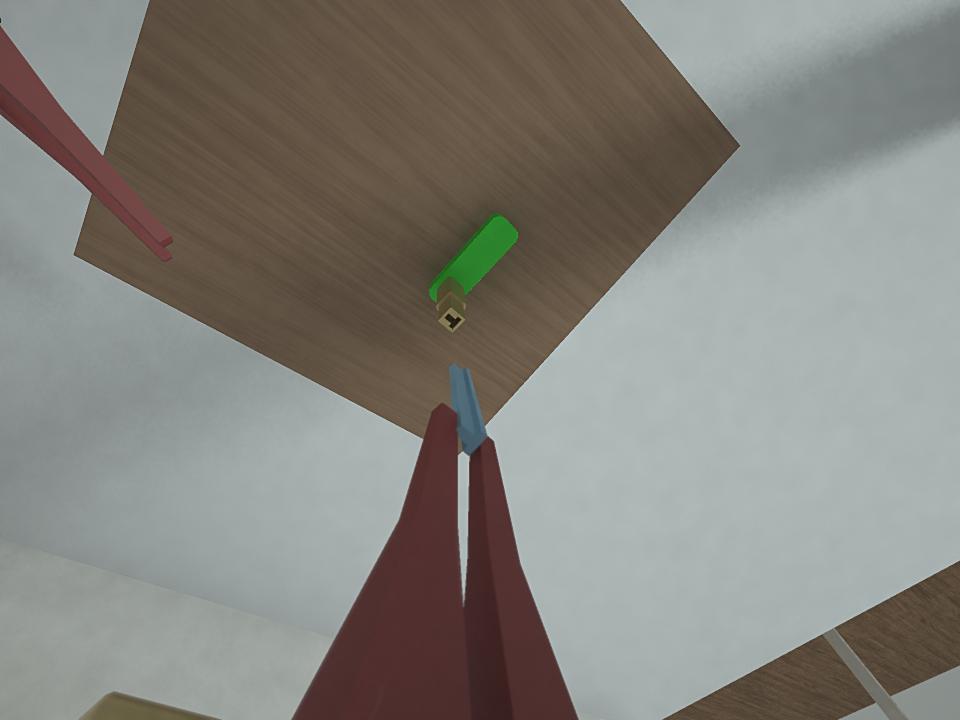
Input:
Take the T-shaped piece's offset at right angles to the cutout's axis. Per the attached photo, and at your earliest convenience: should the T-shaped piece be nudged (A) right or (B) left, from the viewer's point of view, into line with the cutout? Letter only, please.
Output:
B
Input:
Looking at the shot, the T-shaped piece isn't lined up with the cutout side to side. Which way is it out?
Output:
Right
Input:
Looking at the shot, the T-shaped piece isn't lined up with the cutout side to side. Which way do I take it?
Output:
Left
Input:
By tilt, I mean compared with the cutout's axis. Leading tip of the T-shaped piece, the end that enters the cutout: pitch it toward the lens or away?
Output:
Toward the lens
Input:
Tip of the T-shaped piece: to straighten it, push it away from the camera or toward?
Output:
Toward
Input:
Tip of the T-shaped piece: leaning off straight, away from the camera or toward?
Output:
Away
